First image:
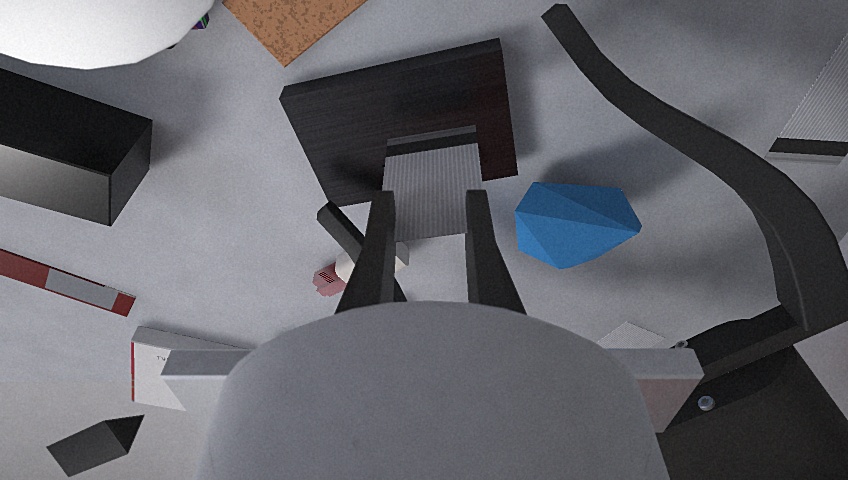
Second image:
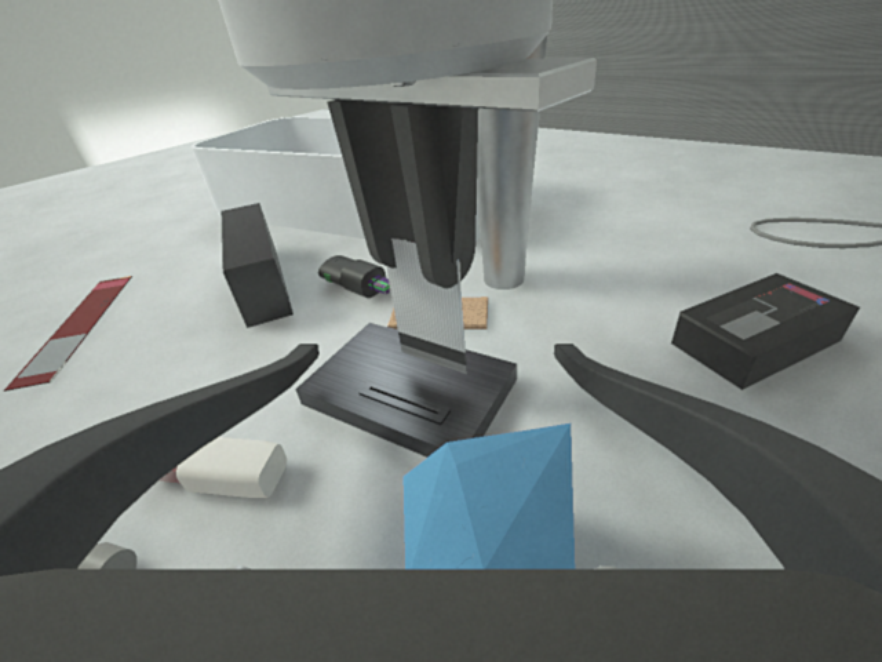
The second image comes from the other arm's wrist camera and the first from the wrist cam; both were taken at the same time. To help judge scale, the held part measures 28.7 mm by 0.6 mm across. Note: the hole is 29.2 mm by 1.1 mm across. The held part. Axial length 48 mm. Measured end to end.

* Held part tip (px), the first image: (431, 132)
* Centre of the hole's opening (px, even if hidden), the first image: (432, 166)
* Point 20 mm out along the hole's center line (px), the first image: (432, 203)
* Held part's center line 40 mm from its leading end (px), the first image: (431, 215)
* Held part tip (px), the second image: (433, 362)
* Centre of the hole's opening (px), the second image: (402, 399)
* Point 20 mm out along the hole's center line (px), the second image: (394, 356)
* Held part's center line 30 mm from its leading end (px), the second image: (424, 293)
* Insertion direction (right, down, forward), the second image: [0.09, 0.80, 0.59]
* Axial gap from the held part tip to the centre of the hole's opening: 5.4 mm
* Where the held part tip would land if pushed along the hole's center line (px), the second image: (434, 372)
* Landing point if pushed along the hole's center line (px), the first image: (431, 123)
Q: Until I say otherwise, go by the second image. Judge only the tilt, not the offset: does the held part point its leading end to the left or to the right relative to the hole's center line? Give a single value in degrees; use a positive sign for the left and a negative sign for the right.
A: 0
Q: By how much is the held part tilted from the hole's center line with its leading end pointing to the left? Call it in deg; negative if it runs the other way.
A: 0
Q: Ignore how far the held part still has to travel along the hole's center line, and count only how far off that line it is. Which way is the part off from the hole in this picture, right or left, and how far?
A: Right, 13.1 mm
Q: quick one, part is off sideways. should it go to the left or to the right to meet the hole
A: to the left
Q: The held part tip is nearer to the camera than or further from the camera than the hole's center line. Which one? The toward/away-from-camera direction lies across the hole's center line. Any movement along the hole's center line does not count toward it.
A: Further
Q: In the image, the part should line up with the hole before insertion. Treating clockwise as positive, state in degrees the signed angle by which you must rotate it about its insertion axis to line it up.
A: -2°
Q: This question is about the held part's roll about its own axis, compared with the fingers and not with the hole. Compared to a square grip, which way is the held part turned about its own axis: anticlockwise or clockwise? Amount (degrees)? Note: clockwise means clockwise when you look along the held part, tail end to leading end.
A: Anticlockwise, 10°
